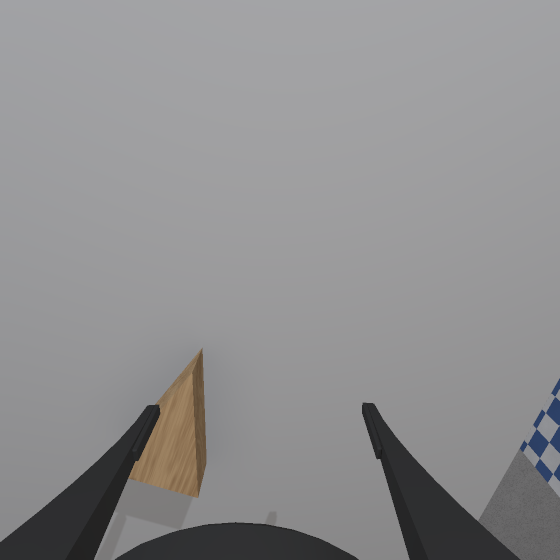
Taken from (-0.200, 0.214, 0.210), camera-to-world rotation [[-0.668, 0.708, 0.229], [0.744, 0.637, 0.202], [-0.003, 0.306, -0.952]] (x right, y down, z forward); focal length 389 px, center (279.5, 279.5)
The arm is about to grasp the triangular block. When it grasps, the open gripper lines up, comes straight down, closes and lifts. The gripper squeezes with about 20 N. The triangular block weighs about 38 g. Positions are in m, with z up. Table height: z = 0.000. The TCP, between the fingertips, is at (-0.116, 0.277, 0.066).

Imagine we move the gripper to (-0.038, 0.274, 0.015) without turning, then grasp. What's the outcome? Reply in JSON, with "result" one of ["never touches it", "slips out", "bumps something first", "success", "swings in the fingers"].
{"result": "success"}

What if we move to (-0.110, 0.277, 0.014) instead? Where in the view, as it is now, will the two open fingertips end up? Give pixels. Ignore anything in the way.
(179, 360) and (335, 358)

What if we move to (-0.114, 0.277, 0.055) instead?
(163, 398) and (354, 396)

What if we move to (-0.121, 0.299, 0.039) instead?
(214, 395) and (387, 393)

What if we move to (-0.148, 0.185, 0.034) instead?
(58, 202) and (254, 200)

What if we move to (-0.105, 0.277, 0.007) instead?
(178, 358) and (328, 357)

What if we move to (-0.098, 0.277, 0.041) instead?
(152, 401) and (326, 400)
